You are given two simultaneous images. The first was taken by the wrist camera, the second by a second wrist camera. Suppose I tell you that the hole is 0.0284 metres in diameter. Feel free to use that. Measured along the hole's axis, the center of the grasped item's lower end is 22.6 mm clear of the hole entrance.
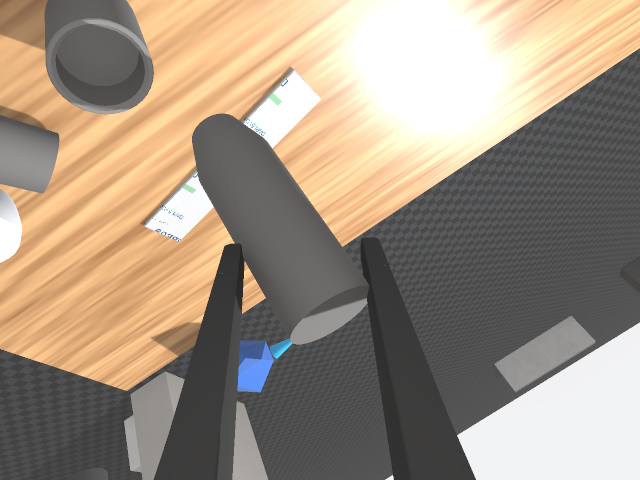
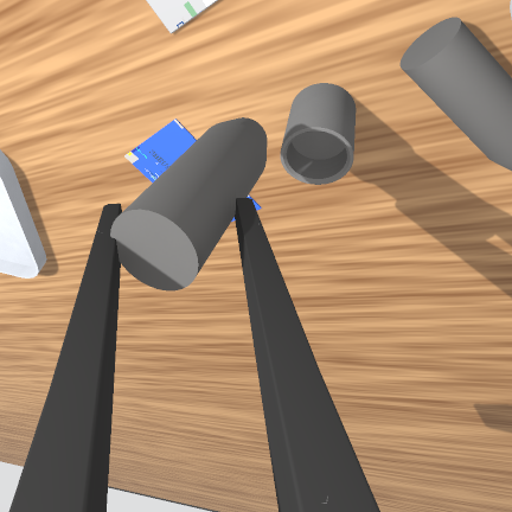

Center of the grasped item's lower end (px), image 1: (216, 134)
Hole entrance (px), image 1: (102, 70)
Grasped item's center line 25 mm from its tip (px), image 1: (245, 180)
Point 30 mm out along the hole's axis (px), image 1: (111, 111)
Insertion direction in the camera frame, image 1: [-0.39, -0.67, 0.64]
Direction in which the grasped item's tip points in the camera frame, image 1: [-0.51, -0.74, 0.45]
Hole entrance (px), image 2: (315, 158)
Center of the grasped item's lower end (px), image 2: (245, 138)
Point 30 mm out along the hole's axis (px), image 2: (309, 199)
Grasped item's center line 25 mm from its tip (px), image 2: (224, 163)
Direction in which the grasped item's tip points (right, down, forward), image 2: [0.40, -0.49, 0.77]
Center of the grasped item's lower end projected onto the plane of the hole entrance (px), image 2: (255, 110)
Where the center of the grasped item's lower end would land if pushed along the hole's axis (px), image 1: (202, 105)

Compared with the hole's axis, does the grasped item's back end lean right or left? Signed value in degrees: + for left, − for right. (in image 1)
-7

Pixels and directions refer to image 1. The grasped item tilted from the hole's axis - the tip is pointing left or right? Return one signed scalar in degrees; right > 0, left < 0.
-7

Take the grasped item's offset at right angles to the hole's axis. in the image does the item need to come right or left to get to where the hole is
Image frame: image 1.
left

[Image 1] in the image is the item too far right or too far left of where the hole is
too far right

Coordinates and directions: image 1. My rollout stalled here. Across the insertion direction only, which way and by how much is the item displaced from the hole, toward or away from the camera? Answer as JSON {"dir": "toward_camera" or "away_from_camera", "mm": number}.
{"dir": "away_from_camera", "mm": 22.9}

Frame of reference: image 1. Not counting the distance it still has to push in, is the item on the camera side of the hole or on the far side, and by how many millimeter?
On the far side, 22.9 mm.

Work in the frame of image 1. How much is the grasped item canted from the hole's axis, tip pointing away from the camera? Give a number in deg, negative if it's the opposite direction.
-11

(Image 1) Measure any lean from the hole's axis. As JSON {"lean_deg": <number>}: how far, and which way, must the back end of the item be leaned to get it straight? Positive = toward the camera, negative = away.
{"lean_deg": 11}

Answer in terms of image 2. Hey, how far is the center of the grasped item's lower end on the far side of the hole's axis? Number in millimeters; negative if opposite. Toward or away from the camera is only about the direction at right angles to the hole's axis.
-19.2

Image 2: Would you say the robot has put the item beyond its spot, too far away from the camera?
No
